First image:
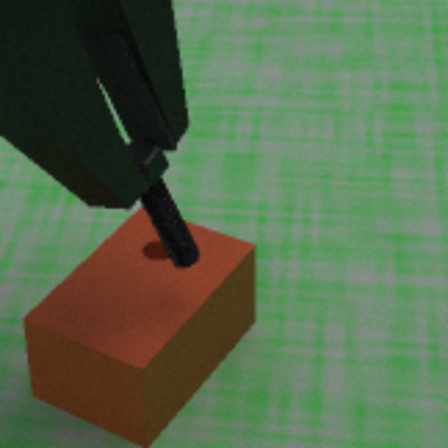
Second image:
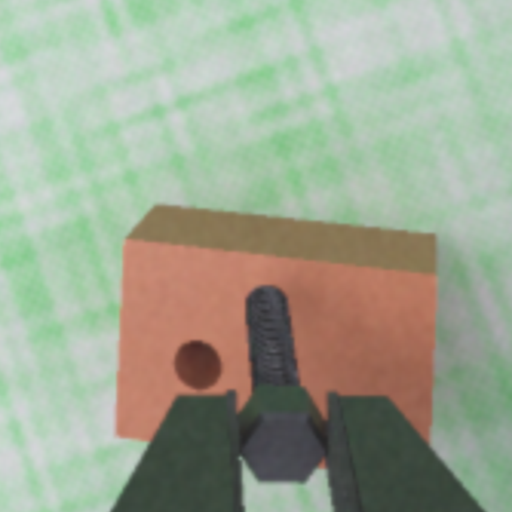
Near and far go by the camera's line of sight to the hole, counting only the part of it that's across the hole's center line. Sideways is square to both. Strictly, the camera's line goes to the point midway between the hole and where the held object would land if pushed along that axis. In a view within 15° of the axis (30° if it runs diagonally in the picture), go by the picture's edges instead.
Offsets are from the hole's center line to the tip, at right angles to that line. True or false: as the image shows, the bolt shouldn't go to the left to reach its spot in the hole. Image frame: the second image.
False
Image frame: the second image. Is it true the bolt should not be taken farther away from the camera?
No
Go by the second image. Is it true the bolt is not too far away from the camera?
Yes
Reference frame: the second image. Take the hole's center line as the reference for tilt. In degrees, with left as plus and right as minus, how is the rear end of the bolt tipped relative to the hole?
-17°
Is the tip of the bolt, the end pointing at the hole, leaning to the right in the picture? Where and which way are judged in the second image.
No
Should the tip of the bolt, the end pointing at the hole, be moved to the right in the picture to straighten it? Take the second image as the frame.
Yes
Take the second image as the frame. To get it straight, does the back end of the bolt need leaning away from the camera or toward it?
Toward the camera
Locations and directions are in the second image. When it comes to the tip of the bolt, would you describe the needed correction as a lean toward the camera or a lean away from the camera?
Away
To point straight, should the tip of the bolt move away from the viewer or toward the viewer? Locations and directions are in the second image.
away
